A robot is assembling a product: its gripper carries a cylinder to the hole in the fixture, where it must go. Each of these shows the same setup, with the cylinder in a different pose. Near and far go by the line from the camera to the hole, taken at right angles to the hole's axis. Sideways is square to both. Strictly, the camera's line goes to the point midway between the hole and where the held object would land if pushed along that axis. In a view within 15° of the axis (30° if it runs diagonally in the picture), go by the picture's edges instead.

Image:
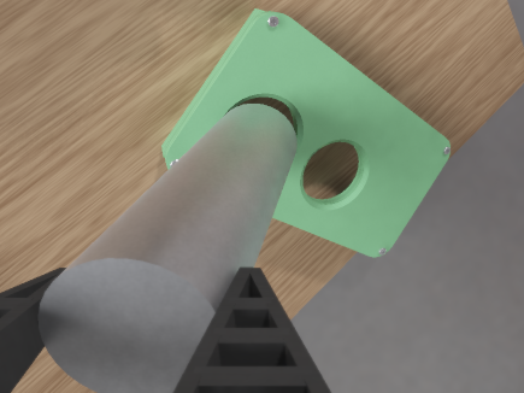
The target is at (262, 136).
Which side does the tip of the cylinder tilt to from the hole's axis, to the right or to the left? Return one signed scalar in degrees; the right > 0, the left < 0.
28.6
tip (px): (256, 142)
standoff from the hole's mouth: 9.0 mm

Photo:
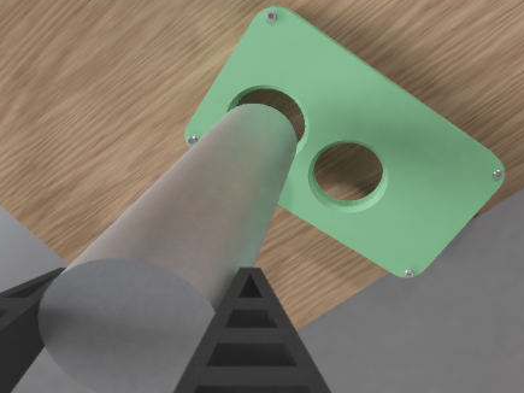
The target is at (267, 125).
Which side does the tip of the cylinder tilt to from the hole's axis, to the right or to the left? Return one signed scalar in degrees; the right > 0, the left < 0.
0.0
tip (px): (256, 142)
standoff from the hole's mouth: 19.1 mm

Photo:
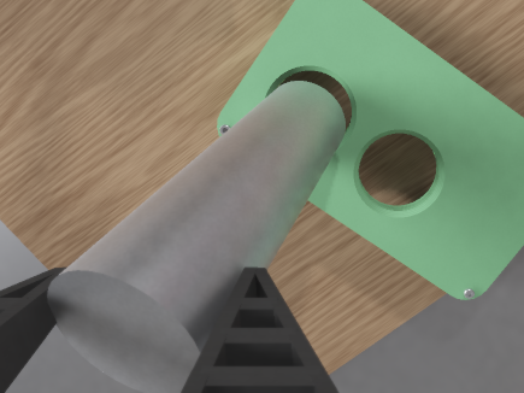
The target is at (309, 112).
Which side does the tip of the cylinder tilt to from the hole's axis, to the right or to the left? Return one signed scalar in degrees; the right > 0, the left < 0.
14.3
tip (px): (305, 120)
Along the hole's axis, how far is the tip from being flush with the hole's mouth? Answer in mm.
Hard to tell when looking along the axis: about 0 to 16 mm. A side view would settle it.

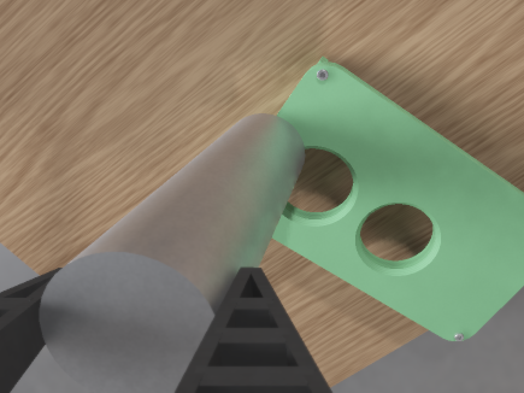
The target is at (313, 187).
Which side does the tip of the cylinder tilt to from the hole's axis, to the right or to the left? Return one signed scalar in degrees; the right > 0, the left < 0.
3.2
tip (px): (265, 152)
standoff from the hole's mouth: 1.2 mm

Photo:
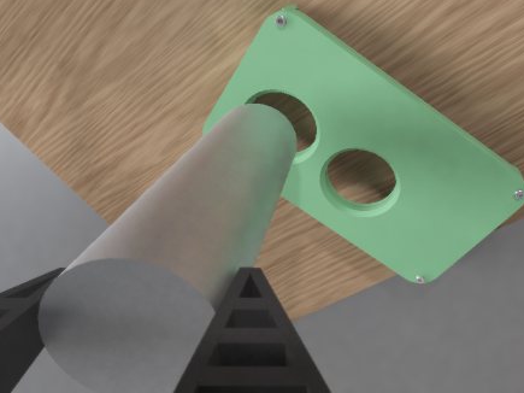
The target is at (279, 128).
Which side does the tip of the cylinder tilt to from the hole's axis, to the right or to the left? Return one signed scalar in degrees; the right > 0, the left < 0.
-3.2
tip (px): (256, 142)
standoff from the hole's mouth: 18.8 mm

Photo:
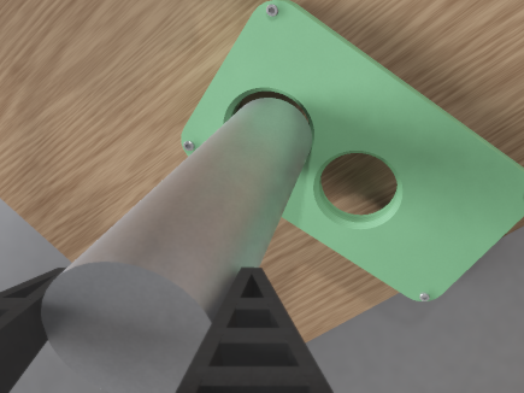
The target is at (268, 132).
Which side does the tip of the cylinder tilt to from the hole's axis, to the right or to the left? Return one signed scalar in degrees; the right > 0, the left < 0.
0.0
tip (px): (271, 136)
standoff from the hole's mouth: 2.8 mm

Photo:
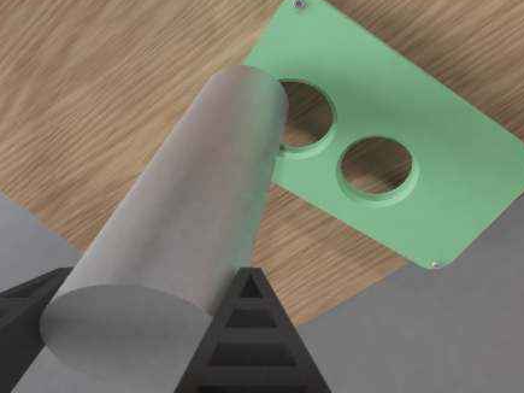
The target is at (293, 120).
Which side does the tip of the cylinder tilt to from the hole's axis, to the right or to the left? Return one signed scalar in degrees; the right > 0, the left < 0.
-4.2
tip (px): (246, 103)
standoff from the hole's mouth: 10.7 mm

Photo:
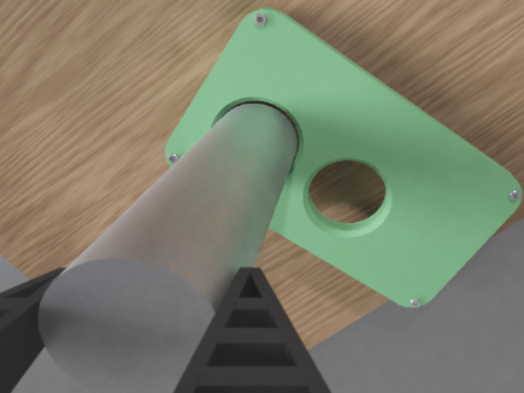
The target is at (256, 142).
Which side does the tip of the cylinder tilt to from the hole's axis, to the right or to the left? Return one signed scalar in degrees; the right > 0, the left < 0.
0.0
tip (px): (256, 142)
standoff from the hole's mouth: 0.1 mm
